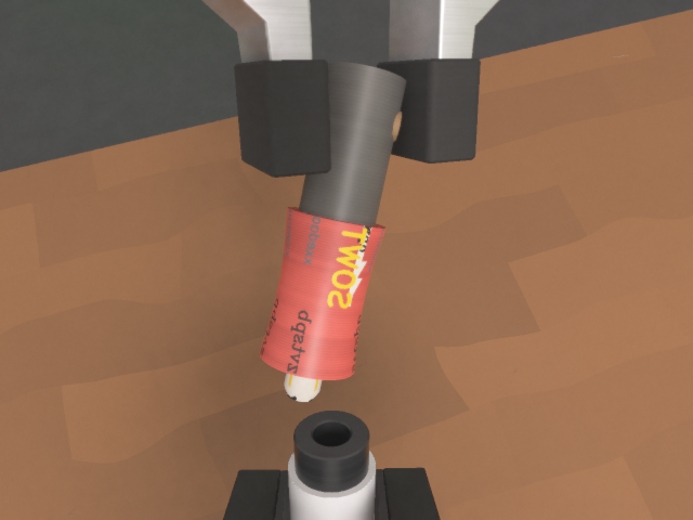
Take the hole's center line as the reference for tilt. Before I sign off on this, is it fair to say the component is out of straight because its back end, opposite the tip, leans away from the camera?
Yes

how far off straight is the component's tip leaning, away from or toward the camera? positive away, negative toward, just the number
-12°

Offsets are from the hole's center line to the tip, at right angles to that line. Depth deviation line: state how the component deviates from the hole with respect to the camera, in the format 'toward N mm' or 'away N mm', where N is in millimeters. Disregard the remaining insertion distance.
toward 1.9 mm

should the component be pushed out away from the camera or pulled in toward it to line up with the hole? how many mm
pushed out away from the camera, 1.9 mm

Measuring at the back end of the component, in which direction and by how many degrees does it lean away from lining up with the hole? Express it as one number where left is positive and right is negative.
-13°

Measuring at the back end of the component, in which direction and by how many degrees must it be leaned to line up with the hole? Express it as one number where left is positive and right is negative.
+13°

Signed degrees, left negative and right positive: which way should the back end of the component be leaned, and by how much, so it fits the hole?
-13°

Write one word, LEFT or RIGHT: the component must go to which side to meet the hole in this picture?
RIGHT

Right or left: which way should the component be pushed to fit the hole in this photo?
It should be pushed to the right.
